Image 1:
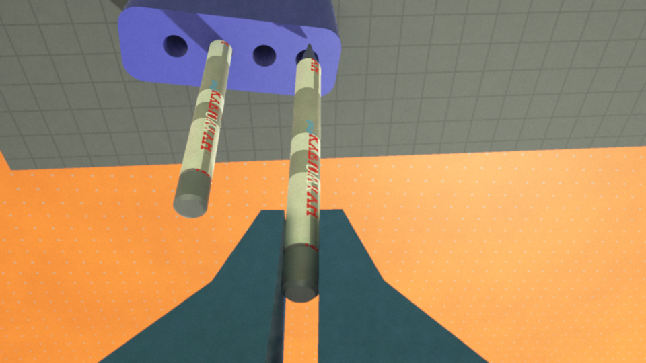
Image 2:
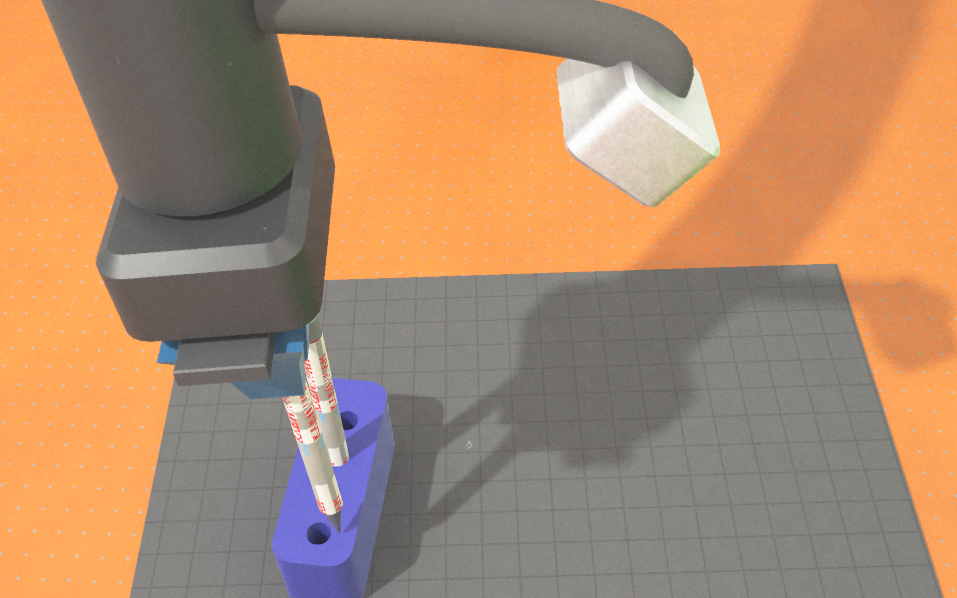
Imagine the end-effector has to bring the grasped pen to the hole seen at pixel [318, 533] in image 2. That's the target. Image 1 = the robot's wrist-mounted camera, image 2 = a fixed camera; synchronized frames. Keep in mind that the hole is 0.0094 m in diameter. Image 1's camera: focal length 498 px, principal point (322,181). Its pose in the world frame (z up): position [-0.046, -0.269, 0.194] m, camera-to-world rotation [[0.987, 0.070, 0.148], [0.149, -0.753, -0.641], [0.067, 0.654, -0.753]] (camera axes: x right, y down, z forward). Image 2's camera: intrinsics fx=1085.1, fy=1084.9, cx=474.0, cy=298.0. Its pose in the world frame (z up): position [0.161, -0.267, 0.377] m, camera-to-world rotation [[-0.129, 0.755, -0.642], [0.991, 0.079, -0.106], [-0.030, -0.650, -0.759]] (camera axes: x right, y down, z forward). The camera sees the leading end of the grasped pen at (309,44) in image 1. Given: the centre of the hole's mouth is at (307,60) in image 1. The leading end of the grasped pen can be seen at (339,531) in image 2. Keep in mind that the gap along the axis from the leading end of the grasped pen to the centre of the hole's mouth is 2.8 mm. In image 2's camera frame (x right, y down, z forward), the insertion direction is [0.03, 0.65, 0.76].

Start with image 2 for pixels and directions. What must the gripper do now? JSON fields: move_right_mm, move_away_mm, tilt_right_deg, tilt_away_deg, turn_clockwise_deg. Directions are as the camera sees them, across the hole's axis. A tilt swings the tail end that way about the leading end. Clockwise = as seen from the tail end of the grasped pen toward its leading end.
{"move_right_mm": -7.5, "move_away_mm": 3.3, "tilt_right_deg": 2, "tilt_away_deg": -5, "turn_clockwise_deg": 0}
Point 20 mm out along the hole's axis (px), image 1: (309,85)
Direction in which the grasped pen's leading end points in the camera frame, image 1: [0.00, -0.69, 0.72]
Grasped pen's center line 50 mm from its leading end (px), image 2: (314,451)
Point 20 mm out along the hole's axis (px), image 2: (311,506)
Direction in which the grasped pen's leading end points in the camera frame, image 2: [0.08, 0.70, 0.71]
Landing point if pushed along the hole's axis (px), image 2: (340,535)
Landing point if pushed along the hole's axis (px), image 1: (309,41)
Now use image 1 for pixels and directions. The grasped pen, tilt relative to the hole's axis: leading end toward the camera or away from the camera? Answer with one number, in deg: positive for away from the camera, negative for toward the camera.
-3
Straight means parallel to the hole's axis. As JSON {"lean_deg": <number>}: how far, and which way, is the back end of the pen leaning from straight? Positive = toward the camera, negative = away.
{"lean_deg": -3}
